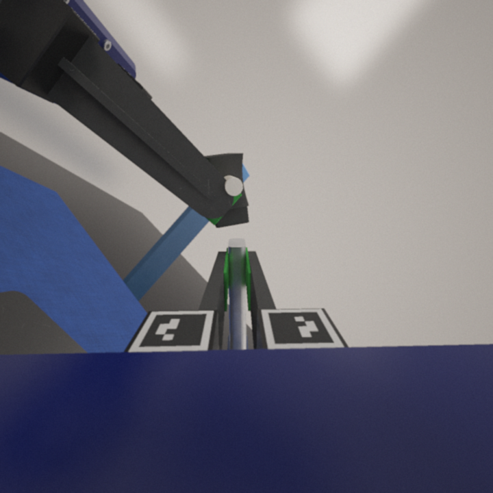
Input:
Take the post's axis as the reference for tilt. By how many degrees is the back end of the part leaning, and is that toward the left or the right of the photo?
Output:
7°, toward the left.
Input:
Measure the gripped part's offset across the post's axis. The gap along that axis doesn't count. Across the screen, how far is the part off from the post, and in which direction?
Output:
4.8 mm to the left
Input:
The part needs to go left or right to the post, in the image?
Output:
Right
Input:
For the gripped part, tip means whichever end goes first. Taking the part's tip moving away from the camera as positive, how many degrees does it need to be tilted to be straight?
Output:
-8°
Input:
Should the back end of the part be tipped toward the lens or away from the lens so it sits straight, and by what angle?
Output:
Away from the lens, 8°
